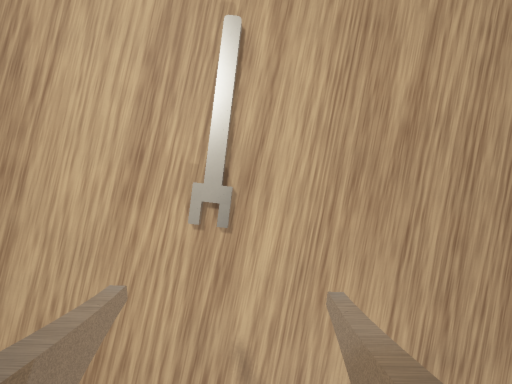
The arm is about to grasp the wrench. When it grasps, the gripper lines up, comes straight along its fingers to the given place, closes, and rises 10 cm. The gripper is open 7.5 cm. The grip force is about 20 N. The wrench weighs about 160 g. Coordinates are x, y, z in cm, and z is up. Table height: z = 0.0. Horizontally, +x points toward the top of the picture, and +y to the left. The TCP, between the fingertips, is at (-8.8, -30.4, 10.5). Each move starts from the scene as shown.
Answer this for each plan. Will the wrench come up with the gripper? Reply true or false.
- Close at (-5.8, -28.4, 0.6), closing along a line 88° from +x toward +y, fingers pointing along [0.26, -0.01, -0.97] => true
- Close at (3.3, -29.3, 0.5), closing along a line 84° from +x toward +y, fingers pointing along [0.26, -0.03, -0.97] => true
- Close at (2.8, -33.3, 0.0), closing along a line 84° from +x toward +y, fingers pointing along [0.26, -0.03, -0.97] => false
